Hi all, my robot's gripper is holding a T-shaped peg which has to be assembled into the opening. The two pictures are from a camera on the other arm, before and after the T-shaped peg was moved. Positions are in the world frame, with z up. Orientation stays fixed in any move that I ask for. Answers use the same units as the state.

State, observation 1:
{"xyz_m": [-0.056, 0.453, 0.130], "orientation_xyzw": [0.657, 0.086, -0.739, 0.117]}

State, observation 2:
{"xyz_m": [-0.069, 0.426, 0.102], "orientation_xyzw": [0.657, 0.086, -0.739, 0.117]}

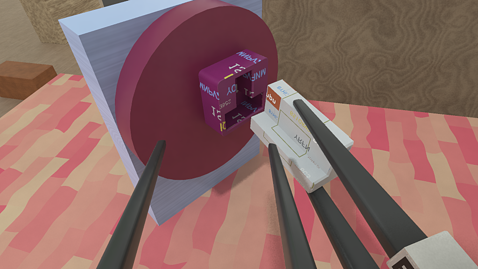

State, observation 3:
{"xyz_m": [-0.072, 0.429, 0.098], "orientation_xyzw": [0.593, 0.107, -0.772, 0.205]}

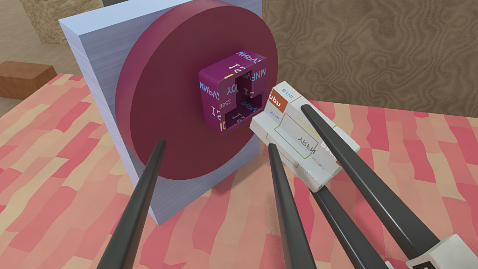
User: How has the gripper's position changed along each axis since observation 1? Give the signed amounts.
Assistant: [-0.016, -0.024, -0.032]
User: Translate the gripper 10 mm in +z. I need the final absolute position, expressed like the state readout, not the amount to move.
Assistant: [-0.072, 0.429, 0.108]
